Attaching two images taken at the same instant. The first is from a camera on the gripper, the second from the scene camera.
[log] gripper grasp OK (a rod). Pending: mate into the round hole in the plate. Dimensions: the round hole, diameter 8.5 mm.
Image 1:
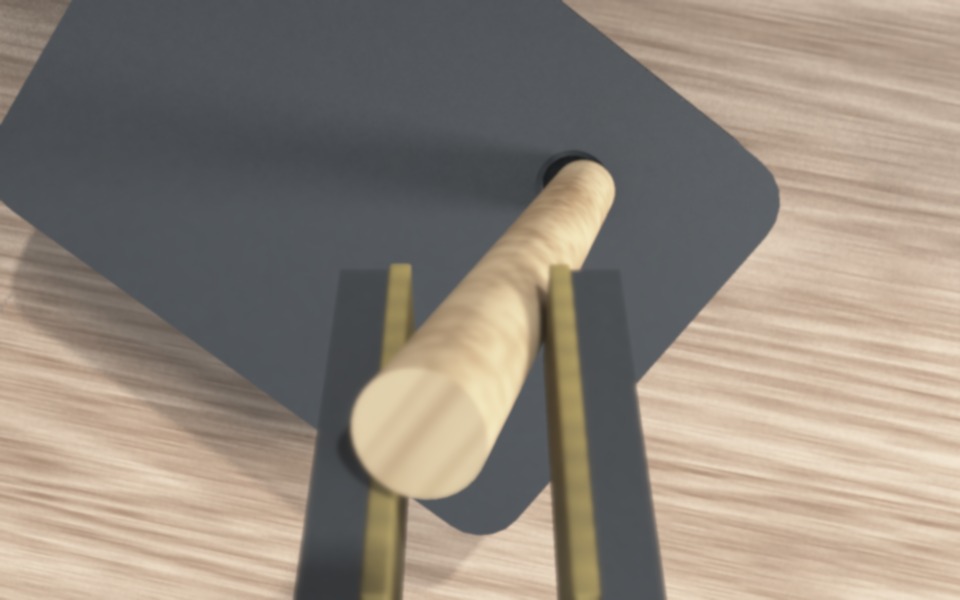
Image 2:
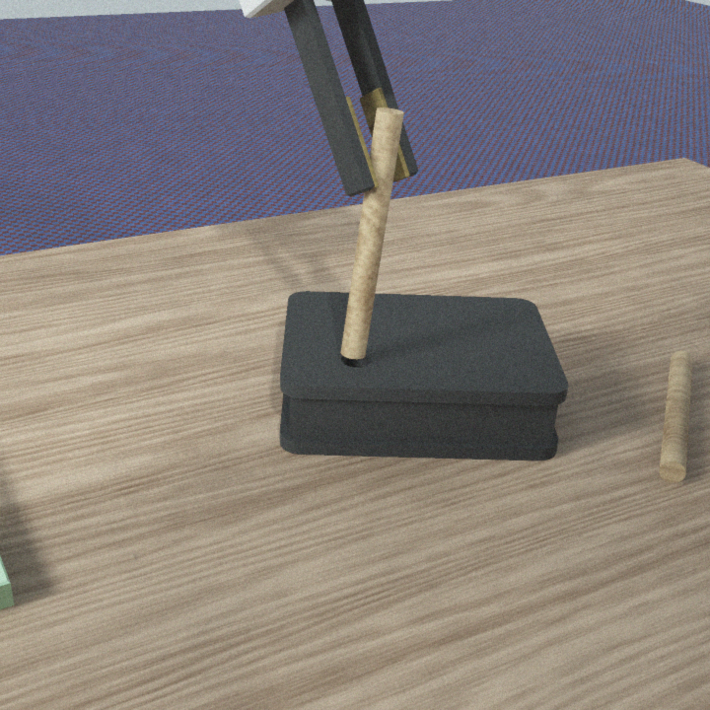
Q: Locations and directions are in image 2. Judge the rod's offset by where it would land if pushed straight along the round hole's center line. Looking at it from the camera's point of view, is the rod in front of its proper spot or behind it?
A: front

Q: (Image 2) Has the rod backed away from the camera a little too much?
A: No

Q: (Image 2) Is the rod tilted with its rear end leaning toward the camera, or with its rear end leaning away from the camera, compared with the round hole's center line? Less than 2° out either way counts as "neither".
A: away

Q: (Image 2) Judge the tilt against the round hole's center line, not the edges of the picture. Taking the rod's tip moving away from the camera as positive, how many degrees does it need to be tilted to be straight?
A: 4.3°

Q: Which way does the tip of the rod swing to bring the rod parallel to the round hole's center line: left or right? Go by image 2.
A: right

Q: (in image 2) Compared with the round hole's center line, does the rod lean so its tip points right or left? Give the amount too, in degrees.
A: left, 5.4°

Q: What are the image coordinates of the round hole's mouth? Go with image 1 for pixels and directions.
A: x=572, y=187

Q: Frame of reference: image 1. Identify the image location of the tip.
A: x=583, y=191

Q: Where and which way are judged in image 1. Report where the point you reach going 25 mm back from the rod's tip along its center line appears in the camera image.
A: x=556, y=231

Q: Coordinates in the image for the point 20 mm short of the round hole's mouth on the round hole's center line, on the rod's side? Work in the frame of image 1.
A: x=570, y=217

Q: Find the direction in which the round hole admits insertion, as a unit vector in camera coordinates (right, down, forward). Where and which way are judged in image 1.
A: [0.10, -0.28, 0.95]

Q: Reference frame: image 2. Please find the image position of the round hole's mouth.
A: x=356, y=359

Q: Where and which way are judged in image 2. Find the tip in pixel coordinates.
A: x=353, y=353

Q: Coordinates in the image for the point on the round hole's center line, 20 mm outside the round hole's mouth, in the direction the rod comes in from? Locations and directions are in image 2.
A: x=358, y=306

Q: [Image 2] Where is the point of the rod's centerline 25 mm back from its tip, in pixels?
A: x=363, y=283

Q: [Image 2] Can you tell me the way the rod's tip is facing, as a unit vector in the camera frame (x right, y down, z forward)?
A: [-0.14, 0.90, 0.42]

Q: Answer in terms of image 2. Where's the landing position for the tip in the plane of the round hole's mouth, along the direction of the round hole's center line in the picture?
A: x=352, y=361

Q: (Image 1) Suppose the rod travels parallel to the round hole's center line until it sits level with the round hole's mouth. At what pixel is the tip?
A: x=583, y=187
